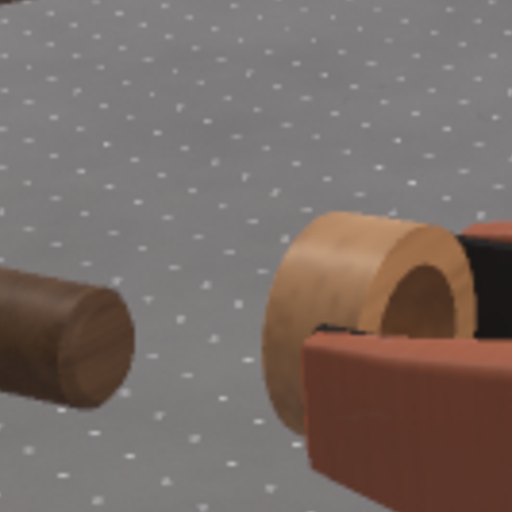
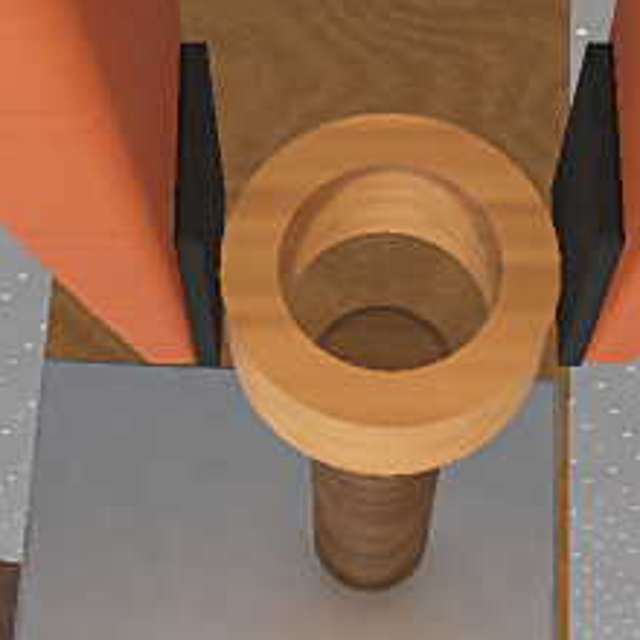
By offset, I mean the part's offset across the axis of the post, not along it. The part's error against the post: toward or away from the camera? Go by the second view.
Toward
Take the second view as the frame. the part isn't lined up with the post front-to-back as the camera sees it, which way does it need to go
back, away from the camera
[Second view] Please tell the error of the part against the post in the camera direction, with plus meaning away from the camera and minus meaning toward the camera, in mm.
-7 mm
